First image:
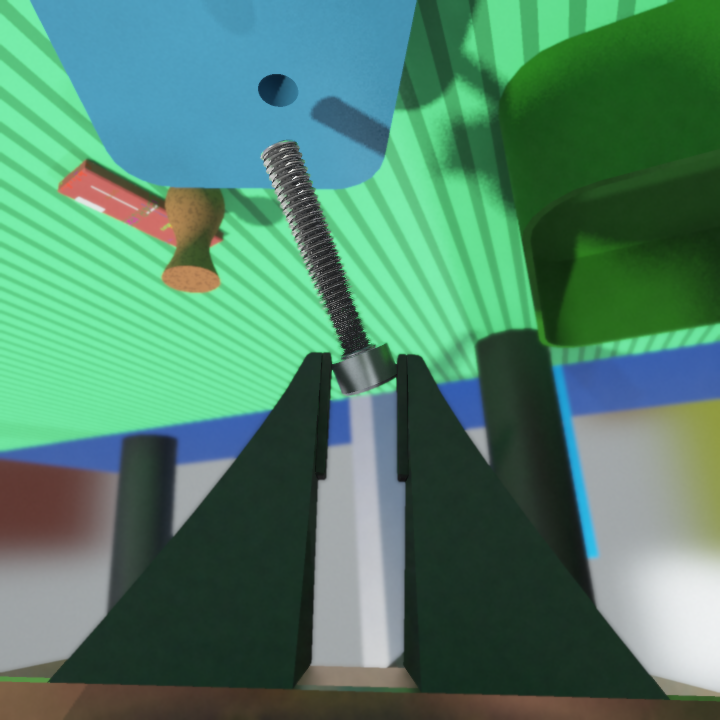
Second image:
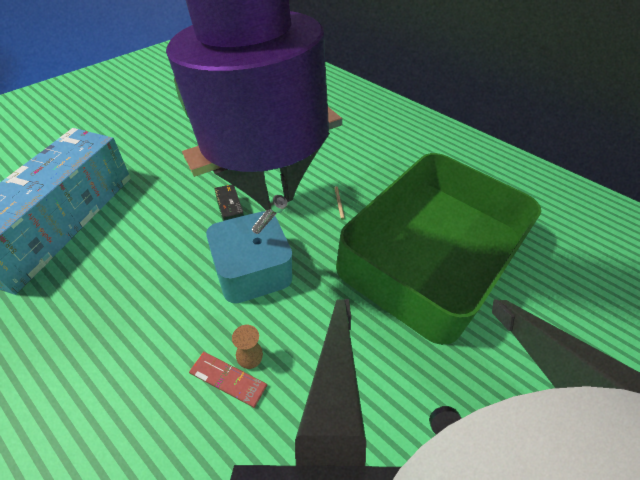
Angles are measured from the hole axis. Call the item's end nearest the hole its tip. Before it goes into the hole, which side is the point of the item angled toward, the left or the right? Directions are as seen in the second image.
It's angled toward the left.
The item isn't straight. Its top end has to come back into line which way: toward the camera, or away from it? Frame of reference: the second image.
away
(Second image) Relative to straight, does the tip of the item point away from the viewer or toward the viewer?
away
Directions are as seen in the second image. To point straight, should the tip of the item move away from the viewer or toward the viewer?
toward
